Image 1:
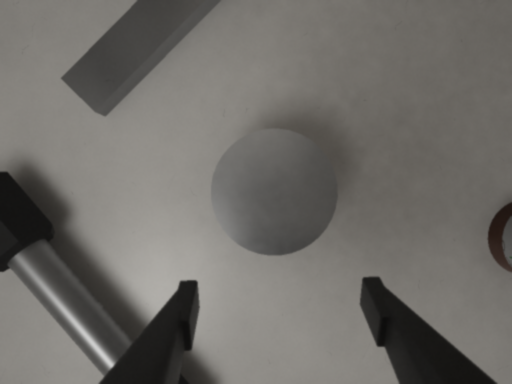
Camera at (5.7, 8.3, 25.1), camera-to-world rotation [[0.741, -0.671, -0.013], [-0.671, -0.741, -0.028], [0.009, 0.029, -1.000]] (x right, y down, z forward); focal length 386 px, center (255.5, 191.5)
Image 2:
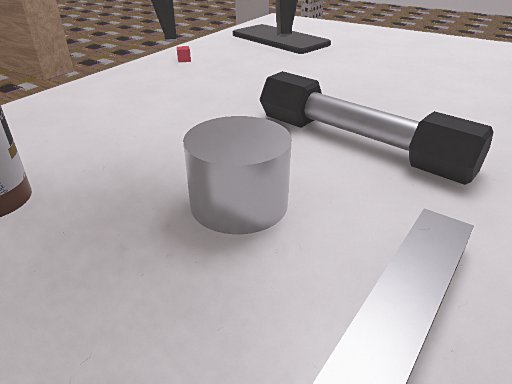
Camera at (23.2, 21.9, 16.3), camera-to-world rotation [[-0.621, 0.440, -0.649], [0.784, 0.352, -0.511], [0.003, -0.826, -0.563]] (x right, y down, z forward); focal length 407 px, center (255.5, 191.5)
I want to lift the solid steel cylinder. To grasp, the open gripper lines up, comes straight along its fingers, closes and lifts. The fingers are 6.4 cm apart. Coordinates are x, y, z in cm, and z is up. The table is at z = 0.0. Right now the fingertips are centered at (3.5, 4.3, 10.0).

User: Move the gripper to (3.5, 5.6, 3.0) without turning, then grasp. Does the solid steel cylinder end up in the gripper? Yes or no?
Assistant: No
